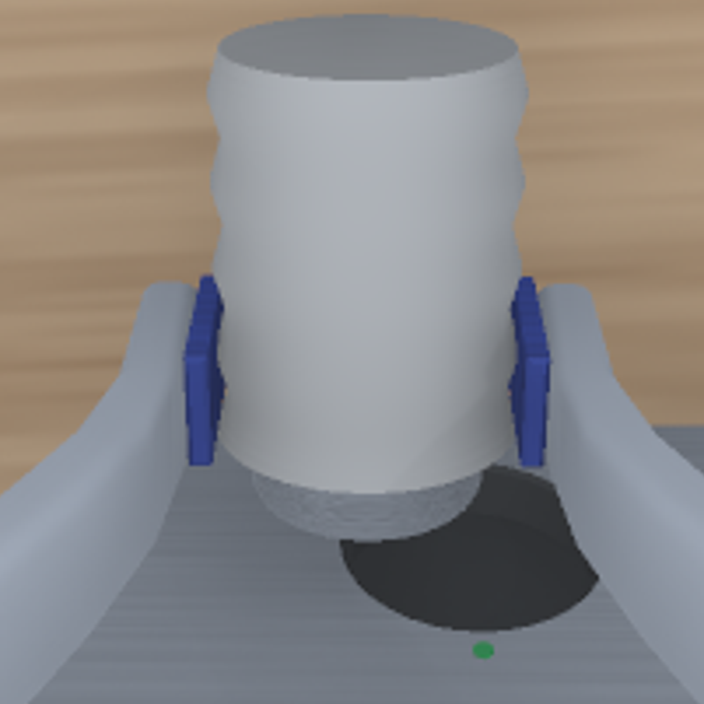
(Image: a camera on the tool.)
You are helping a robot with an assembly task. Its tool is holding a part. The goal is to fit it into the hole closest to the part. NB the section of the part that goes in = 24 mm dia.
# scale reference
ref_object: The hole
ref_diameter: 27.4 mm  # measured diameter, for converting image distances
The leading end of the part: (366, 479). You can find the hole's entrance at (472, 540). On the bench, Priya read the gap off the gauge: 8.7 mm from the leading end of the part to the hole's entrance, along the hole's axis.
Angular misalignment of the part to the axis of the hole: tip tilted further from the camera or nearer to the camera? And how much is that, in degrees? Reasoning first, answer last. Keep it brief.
If it were straight, the part would be seen about 54° from end-on
It's seen about 59° from end-on
Its rear end leans 59 - 54 = 5° further from the camera, so its tip points nearer to the camera
=> Nearer, 5°
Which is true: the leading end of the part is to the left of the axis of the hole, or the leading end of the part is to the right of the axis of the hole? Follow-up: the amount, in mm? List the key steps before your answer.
Tip at (366, 479), hole at (472, 540)
Gap along the axis ≈ 8.7 mm
Pushed straight in, it lands at (366, 547)
Its miss has a component of 105.8 px to the left
Scale that way ≈ 9.31 px/mm
Offset = 105.8 / 9.31 = 11.4 mm
=> Left, 11.4 mm
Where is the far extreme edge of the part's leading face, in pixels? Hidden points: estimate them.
(371, 426)
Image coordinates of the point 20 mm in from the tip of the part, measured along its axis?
(367, 304)
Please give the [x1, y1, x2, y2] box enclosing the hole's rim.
[346, 465, 600, 626]
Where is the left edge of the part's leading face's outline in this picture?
(258, 476)
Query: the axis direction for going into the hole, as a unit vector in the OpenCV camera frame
[0.00, 0.91, 0.40]
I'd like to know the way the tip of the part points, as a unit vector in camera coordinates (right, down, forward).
[0.00, 0.95, 0.32]
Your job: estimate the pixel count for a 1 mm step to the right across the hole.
9.3
